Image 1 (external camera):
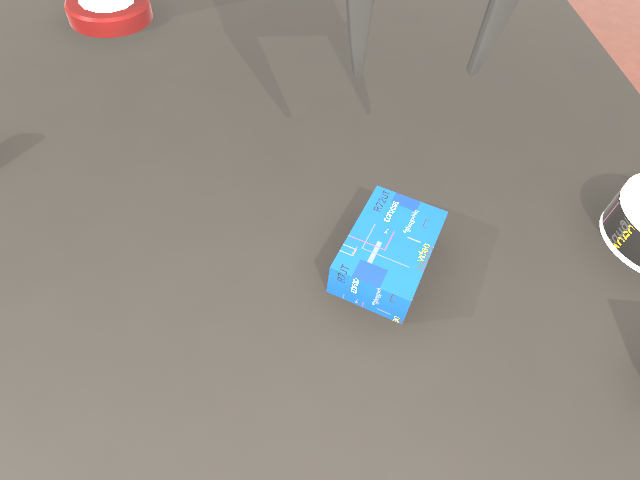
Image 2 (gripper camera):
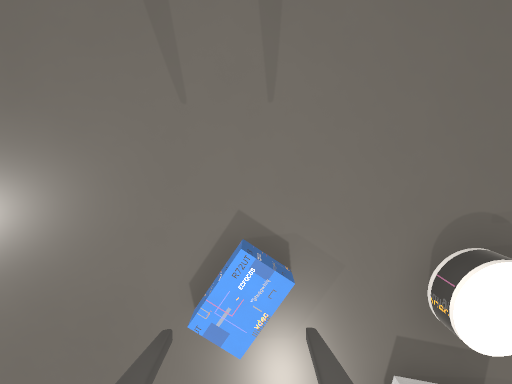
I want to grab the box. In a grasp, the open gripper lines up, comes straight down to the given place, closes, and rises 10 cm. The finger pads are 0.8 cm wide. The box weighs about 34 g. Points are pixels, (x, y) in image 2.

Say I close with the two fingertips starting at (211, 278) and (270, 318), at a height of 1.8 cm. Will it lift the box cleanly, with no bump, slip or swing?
Yes.
